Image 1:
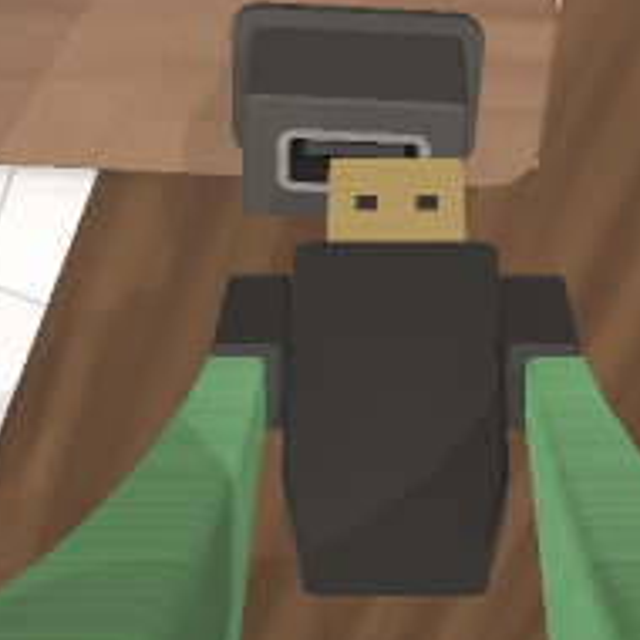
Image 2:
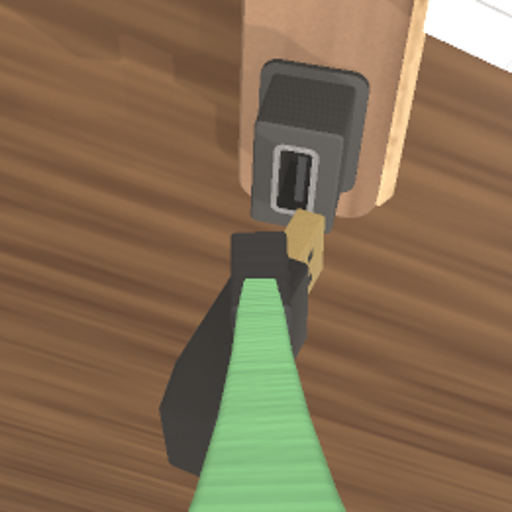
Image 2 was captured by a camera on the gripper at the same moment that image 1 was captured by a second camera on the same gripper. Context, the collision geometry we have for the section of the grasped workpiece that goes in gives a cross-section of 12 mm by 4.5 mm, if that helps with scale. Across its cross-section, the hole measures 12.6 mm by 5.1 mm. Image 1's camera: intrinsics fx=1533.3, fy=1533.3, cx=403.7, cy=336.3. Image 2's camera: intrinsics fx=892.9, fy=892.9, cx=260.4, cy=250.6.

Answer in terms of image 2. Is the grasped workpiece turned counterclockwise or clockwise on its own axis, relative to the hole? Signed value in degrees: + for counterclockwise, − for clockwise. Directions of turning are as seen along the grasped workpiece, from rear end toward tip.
+3
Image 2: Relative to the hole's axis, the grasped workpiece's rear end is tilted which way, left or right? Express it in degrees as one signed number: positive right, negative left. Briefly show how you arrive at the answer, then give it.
Tip at [310, 238]
30 mm back along its center line: [226, 383]
If it were straight, that would be at [268, 395]
The difference has a component of 43.7 px left
At about 7.43 px/mm, that's 43.7 / 7.43 = 5.9 mm
Its rear end leans asin(5.9 / 30) = 11° that way, so its tip points right
=> -11
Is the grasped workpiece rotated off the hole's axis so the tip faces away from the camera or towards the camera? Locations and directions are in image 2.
towards
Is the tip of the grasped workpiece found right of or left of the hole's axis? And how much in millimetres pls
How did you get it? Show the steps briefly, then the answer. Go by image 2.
Tip at [310, 238], hole at [293, 181]
Gap along the axis ≈ 7.9 mm
Pushed straight in, it lands at [319, 204]
Its miss has a component of 31.2 px right
Scale that way ≈ 6.21 px/mm
Offset = 31.2 / 6.21 = 5.0 mm
=> 5.0 mm right
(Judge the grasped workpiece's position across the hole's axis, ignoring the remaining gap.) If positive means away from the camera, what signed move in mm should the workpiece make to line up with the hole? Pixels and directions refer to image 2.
-3.3 mm
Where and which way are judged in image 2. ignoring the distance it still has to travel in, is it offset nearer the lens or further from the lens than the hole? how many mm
further from the lens, 3.3 mm
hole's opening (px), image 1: [353, 162]
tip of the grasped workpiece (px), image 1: [396, 173]
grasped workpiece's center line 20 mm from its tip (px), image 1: [396, 349]
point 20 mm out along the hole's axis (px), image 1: [348, 294]
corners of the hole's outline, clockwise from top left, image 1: [288, 137], [420, 143], [416, 187], [287, 181]
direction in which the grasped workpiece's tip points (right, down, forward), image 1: [0.00, -0.79, 0.61]
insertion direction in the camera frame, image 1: [0.00, -0.66, 0.75]
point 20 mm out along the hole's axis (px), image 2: [266, 272]
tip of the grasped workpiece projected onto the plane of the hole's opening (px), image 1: [396, 125]
